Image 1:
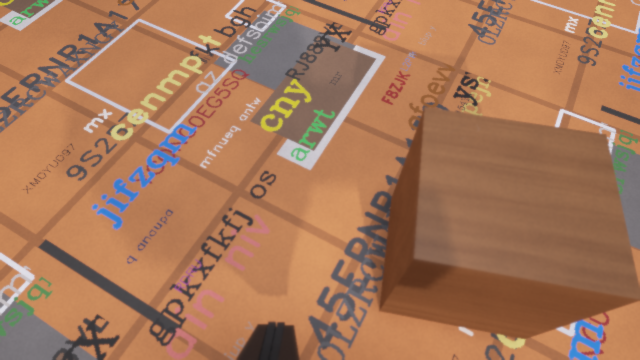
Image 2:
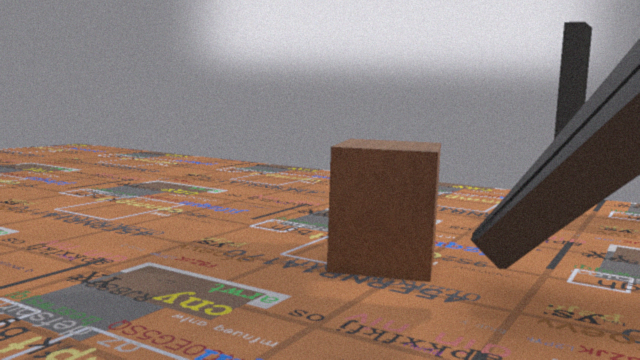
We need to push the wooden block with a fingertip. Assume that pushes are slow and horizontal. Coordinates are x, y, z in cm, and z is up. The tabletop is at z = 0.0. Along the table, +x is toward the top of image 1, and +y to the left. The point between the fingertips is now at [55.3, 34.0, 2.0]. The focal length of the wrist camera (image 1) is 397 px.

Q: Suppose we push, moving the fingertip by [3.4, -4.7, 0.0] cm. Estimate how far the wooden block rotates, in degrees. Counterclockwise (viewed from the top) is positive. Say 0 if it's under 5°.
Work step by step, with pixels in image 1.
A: The push goes from [276, 344] to [441, 220].
In image 1, it goes mostly right.
The center of mass is at [478, 233]. Projected to the push's height, it's at [472, 240].
The push's line passes above the center of mass.
Pushing right, above the center of mass, turns it clockwise.
Answer: -6
